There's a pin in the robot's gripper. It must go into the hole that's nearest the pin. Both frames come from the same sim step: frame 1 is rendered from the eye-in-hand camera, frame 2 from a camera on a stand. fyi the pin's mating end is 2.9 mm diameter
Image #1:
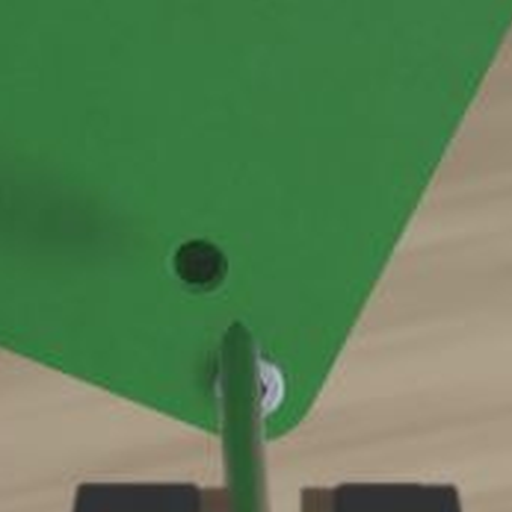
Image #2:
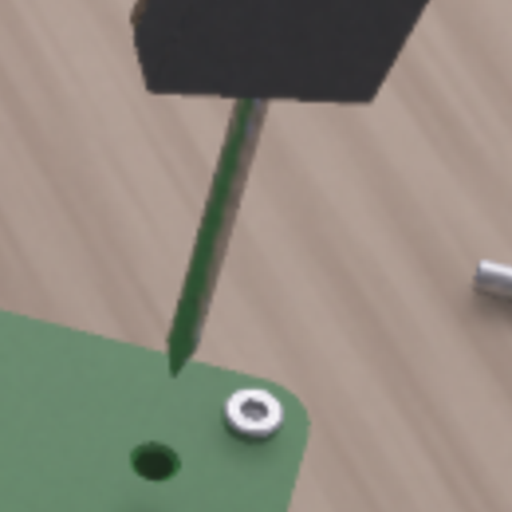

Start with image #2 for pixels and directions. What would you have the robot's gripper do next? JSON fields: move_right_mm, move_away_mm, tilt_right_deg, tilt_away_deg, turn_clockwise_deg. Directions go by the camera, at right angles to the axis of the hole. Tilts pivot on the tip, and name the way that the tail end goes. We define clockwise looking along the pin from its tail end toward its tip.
{"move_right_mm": 0.3, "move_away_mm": -3.3, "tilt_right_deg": -1, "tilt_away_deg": -3, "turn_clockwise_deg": 0}
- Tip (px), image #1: [236, 322]
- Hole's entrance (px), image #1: [196, 265]
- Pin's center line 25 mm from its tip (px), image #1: [246, 492]
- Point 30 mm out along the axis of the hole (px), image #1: [183, 440]
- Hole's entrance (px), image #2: [154, 461]
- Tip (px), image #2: [173, 375]
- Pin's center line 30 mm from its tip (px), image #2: [240, 143]
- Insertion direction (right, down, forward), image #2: [0.02, 0.58, 0.81]
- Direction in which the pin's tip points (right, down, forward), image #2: [-0.02, 0.62, 0.79]
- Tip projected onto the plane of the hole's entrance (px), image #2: [158, 434]
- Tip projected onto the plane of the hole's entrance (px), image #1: [237, 276]
